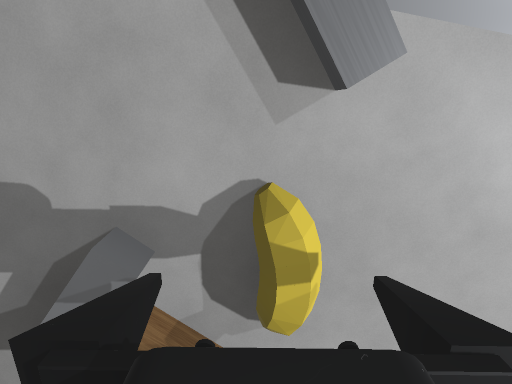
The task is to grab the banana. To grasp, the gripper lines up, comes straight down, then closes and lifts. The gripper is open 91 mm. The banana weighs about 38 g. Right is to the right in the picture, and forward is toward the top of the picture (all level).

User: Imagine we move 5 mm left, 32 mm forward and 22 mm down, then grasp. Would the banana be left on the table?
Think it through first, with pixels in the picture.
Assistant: Open fingertips: (158, 192) and (352, 194)
Their height above the table: 12 mm
Way in: clear.
The fingers overlap it by 4 mm from their tips.
They only catch its edge, so the first finger pushes it aside.
Answer: Yes.

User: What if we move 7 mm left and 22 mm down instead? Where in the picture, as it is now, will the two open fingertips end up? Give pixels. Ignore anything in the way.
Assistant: (160, 253) and (342, 255)

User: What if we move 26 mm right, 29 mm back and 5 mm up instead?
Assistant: (223, 343) and (429, 345)

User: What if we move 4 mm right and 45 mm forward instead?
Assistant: (159, 175) and (397, 178)

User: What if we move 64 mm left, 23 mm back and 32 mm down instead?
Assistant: (69, 280) and (232, 282)

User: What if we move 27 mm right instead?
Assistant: (224, 278) and (437, 281)
